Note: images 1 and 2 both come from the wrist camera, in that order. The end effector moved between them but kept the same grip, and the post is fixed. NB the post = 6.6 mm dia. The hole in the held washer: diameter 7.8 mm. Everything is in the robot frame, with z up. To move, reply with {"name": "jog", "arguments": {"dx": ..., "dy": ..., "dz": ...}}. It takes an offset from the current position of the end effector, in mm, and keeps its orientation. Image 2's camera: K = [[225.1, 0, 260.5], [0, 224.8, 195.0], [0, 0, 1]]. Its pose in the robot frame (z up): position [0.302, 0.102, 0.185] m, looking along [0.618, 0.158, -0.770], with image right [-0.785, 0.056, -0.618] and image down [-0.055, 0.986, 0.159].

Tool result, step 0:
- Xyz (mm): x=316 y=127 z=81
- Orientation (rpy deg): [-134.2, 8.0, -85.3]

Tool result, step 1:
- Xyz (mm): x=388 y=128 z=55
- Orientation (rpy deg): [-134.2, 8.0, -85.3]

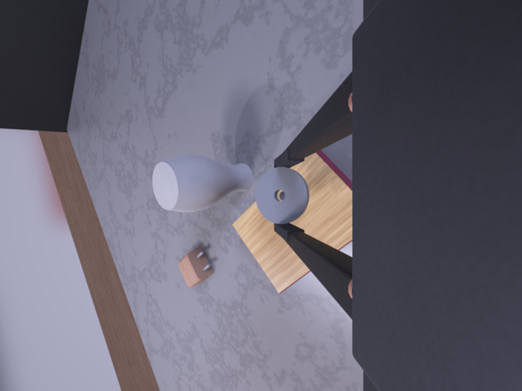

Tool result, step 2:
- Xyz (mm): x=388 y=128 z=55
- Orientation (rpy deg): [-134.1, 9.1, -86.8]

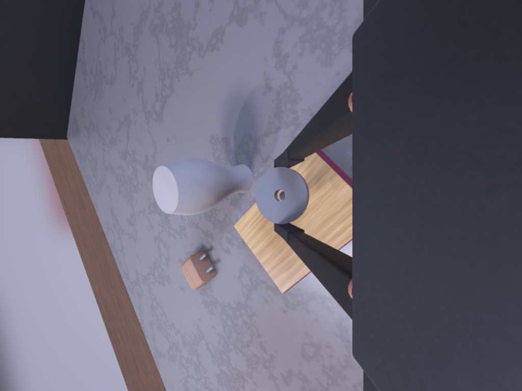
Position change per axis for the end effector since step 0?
x=72 y=1 z=-26
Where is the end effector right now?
x=388 y=128 z=55
